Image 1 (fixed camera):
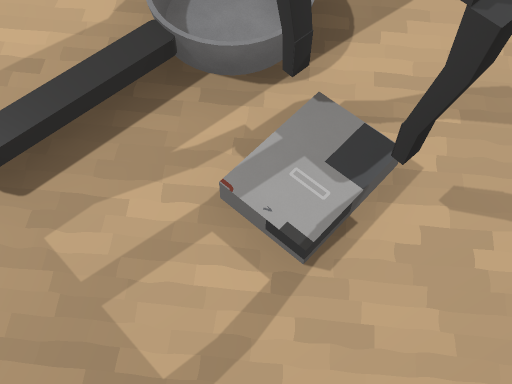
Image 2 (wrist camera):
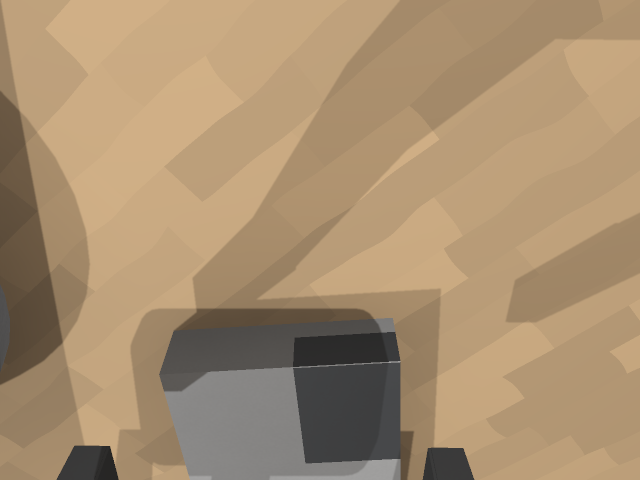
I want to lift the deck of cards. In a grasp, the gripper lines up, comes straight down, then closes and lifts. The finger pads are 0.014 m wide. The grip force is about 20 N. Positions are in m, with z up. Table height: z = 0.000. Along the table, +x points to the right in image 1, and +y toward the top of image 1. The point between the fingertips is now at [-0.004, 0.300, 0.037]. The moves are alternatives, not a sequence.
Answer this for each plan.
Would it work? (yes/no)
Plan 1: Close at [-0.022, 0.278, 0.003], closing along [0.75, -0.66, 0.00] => yes
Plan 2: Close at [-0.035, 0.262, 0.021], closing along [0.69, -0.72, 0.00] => no
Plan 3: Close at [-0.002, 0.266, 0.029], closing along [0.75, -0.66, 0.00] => no
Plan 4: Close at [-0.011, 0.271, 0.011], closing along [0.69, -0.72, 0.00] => no
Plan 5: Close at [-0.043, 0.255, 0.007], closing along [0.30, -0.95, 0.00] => no
